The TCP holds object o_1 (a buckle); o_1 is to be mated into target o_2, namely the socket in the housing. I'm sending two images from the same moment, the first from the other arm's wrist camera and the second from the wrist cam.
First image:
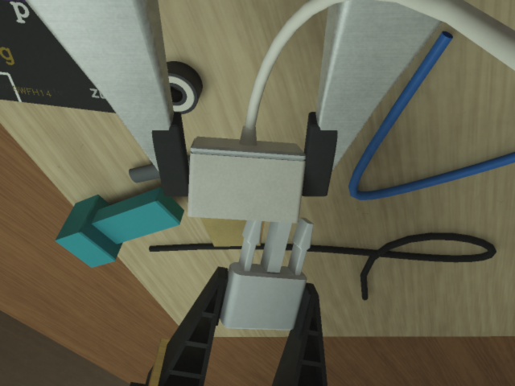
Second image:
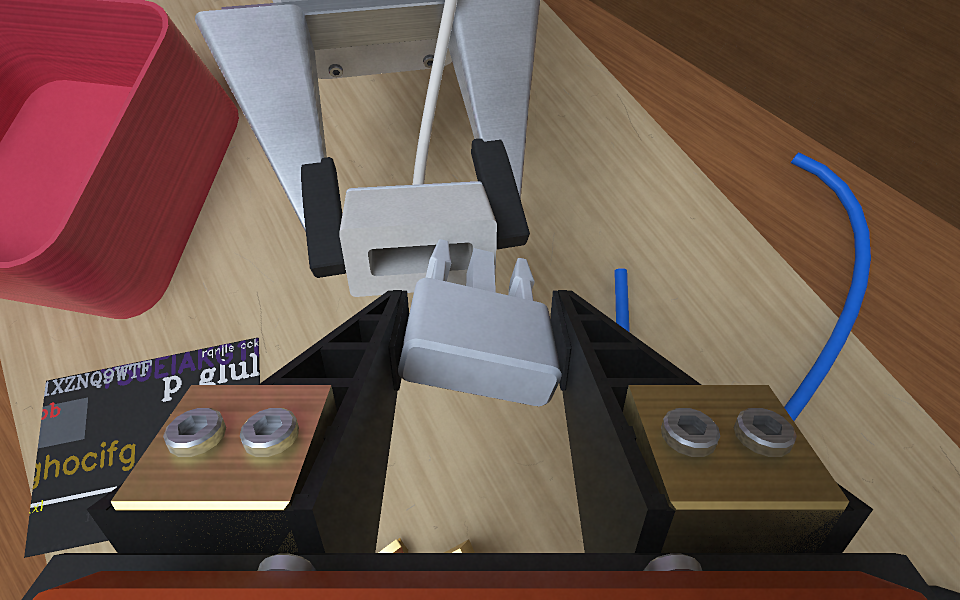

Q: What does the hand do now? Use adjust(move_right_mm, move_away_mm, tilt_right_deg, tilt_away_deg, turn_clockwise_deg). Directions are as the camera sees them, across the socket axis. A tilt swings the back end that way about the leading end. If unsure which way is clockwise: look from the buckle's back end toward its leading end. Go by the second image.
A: adjust(-14.3, -2.4, 8, 4, -15)
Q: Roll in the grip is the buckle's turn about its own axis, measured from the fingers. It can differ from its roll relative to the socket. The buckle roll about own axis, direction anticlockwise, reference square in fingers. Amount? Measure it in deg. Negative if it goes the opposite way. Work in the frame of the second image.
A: -15
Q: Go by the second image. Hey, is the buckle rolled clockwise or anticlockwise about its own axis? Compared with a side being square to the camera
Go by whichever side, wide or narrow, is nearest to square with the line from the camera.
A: clockwise
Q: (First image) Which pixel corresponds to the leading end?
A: [282, 217]
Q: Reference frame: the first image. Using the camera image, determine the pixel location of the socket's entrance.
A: [242, 210]
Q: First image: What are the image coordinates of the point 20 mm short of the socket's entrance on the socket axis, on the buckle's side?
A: [238, 262]
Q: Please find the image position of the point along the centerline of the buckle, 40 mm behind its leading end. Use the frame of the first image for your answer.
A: [257, 316]
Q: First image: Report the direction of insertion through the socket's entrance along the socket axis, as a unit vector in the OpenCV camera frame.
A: [0.08, -0.96, -0.28]
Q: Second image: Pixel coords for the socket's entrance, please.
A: [421, 259]
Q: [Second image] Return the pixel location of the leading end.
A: [480, 261]
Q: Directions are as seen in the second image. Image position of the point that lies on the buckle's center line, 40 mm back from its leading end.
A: [480, 366]
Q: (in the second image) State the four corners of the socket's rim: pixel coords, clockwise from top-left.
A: [367, 249], [473, 242], [473, 269], [371, 276]
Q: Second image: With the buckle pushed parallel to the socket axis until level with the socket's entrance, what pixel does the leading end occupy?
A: [478, 257]
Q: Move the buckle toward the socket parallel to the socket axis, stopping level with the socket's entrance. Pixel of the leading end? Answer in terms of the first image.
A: [282, 212]
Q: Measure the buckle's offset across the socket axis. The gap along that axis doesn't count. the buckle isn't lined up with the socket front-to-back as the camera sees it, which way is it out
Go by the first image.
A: back, away from the camera
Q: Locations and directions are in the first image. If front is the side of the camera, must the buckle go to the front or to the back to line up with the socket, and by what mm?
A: To the front, 2.2 mm.
